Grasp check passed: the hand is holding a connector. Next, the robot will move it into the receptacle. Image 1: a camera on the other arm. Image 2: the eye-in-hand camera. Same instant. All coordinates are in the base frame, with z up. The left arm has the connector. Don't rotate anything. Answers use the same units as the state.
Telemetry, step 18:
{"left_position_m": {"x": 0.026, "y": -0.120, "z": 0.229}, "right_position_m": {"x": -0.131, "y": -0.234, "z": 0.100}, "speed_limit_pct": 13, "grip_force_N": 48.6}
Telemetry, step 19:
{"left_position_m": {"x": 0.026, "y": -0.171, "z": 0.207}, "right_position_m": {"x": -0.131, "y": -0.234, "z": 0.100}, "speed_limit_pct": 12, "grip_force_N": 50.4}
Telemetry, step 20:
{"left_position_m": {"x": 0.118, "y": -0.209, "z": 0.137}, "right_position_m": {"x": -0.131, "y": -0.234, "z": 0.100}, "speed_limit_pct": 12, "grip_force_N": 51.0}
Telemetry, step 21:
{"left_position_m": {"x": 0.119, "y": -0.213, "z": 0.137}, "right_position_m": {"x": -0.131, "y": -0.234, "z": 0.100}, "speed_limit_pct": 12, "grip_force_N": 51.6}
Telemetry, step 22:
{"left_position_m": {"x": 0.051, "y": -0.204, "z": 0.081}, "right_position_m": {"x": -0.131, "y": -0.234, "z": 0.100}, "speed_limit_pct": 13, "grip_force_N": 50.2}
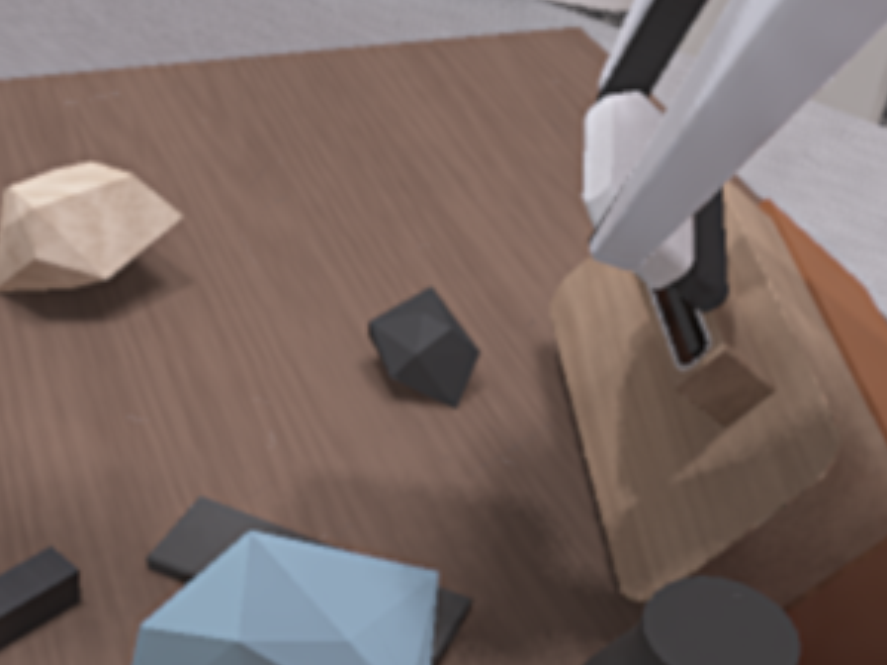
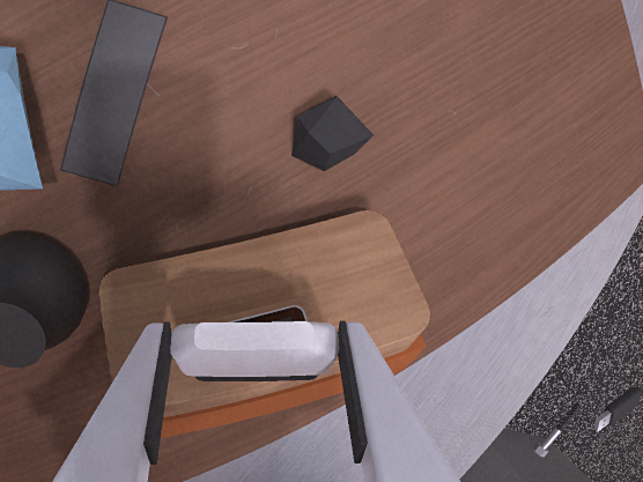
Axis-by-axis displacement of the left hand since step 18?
{"x": 0.025, "y": -0.084, "z": -0.148}
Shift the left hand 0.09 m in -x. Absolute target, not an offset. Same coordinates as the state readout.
{"x": -0.039, "y": -0.204, "z": 0.081}
